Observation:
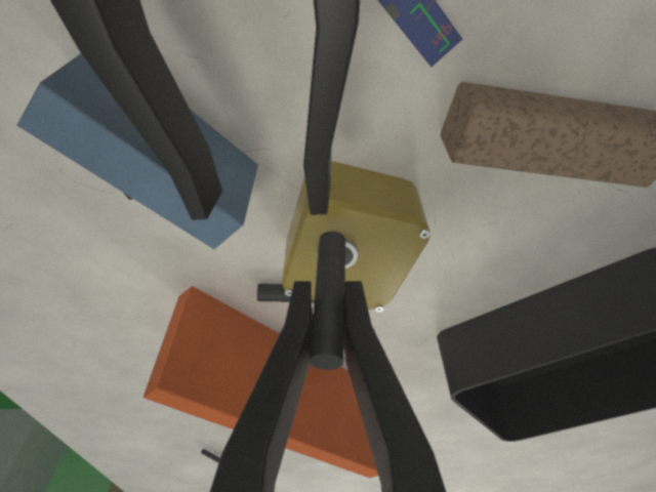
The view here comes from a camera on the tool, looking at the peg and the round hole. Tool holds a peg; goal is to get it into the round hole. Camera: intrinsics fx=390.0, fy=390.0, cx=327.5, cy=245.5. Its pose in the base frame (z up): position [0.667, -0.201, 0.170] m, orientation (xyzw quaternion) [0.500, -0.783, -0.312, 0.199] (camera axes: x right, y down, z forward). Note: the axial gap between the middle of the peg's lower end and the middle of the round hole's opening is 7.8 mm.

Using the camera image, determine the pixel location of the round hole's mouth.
(337, 256)
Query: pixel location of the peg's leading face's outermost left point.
(318, 240)
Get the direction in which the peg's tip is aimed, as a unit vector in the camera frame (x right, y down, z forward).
[0.04, -0.74, 0.67]
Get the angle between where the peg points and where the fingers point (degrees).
7°
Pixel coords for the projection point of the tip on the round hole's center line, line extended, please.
(338, 268)
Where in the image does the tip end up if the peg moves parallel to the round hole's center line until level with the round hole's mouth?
(332, 228)
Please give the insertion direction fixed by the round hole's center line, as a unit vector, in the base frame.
[0.00, 0.00, -1.00]
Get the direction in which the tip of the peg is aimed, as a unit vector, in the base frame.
[0.05, -0.07, -1.00]
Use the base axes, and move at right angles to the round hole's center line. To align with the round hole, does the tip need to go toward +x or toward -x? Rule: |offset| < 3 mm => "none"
-x
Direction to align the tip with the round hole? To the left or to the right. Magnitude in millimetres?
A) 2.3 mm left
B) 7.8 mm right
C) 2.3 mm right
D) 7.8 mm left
C
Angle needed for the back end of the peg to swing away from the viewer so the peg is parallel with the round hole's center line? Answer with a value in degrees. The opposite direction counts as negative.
-4
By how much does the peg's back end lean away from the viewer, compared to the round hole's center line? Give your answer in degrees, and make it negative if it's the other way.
4
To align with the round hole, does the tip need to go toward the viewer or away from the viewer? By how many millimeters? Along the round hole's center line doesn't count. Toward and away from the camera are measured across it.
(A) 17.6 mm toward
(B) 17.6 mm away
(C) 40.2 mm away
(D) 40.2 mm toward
B
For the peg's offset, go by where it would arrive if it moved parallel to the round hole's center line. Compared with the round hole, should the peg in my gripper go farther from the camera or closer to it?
It should go farther from the camera.
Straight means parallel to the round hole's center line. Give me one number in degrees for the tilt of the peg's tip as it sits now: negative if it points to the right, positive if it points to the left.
-3°
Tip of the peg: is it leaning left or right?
Right.
